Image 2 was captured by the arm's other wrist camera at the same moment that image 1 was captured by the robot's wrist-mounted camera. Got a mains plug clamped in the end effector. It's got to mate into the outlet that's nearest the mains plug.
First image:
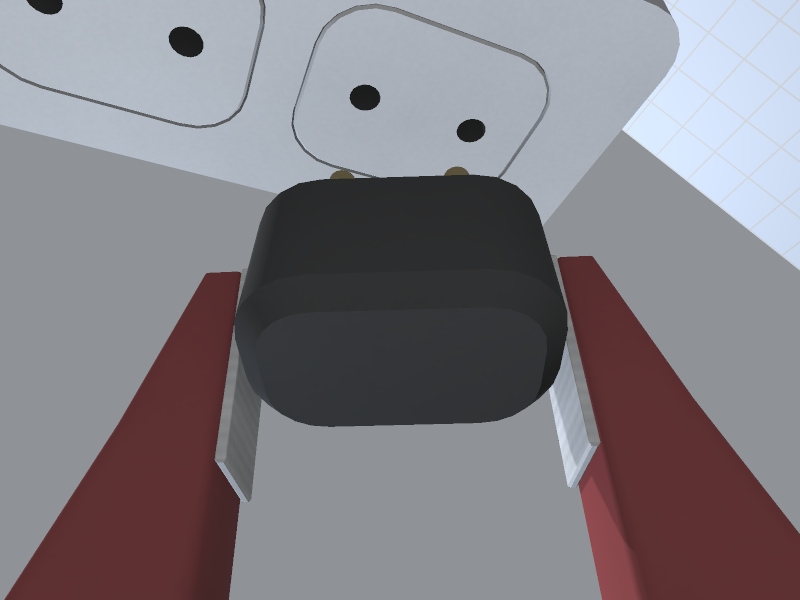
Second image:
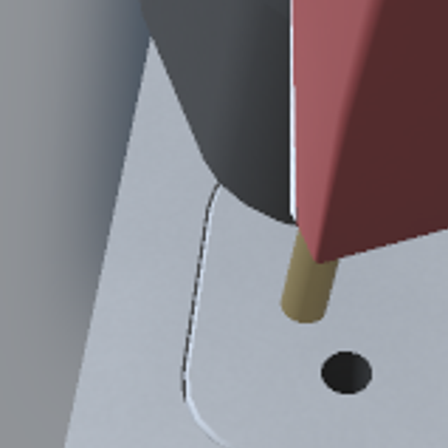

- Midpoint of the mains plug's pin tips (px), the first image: (399, 178)
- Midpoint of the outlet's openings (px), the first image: (419, 114)
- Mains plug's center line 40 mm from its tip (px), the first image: (401, 354)
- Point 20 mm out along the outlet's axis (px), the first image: (426, 201)
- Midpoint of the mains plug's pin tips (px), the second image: (270, 237)
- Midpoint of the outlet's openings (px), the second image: (351, 293)
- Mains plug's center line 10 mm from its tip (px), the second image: (287, 160)
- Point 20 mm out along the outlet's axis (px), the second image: (355, 153)
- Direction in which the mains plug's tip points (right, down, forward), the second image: [-0.18, 0.82, 0.54]
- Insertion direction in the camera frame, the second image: [-0.01, 0.79, 0.62]
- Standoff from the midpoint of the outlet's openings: 7.1 mm
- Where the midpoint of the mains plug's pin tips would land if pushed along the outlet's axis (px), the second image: (270, 284)
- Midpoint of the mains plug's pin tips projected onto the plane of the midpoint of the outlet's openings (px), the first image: (398, 150)
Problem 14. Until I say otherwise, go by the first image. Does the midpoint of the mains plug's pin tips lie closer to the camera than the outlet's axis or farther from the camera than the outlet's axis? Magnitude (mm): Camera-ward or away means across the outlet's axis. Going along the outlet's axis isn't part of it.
Farther, 7.1 mm
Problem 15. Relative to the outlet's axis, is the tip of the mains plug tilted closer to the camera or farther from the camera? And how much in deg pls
Farther, 11°
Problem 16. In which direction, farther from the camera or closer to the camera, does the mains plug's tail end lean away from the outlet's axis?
Closer
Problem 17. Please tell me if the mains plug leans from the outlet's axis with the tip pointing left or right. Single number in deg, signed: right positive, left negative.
+1
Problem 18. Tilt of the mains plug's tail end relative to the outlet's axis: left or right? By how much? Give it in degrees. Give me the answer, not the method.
Left, 1°
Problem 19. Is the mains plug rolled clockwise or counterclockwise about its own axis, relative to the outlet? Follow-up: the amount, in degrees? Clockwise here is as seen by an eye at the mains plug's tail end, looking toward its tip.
Counterclockwise, 23°
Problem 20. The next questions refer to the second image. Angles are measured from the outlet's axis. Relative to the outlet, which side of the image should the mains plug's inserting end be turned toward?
Right
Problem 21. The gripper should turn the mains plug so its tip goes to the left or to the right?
So the tip goes to the right.
